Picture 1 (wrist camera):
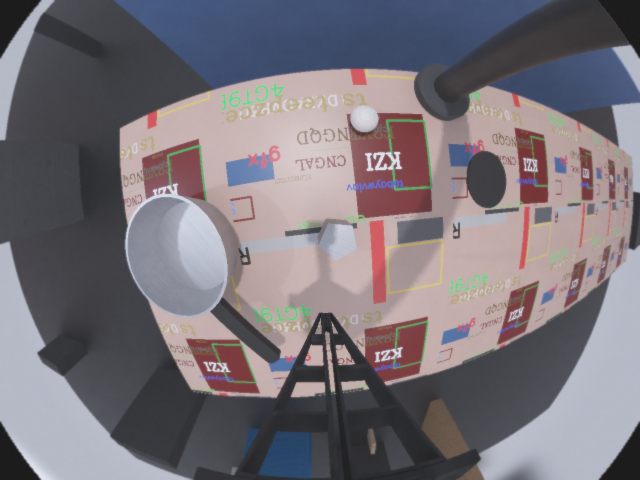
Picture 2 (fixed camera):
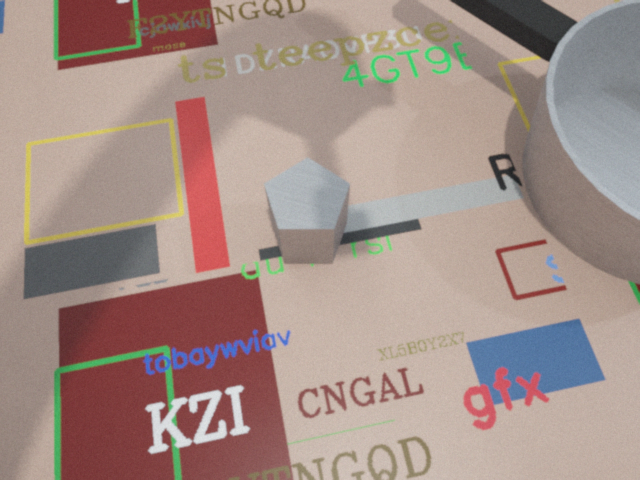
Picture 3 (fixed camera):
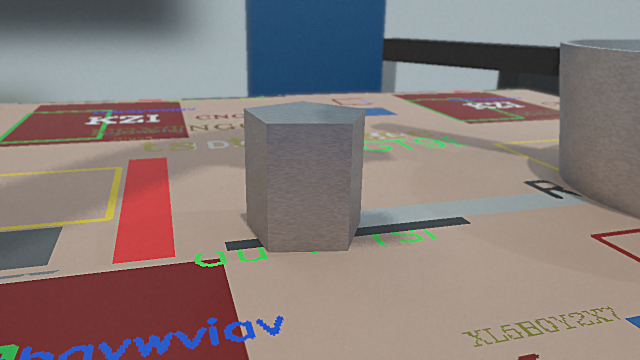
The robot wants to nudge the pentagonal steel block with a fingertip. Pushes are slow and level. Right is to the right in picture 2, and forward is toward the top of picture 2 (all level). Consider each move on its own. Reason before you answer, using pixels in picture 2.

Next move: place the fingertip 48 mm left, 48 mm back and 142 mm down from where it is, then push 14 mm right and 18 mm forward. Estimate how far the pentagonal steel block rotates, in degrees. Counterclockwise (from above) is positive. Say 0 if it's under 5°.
Center of mass: (308, 216)
Path: (253, 253) to (279, 223)
Looking along the push, its line passes 14 mm left of the center of mass.
Pushing on the left turns it clockwise.
Answer: -14

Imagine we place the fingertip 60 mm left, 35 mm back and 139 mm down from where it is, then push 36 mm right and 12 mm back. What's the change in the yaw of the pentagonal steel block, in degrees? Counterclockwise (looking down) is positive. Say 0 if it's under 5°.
Center of mass: (308, 216)
Path: (232, 229) to (296, 248)
Looking along the push, its line passes 17 mm right of the center of mass.
Pushing on the right turns it counterclockwise.
Answer: 37
